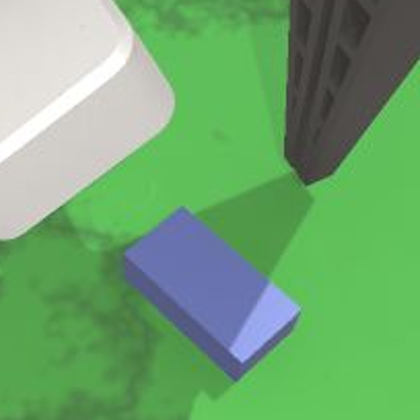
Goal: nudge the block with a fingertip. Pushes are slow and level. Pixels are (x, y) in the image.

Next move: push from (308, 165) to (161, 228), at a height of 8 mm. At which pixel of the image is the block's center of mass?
(208, 292)

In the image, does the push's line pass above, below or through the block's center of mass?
Above it

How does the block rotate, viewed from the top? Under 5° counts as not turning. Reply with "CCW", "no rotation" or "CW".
CCW
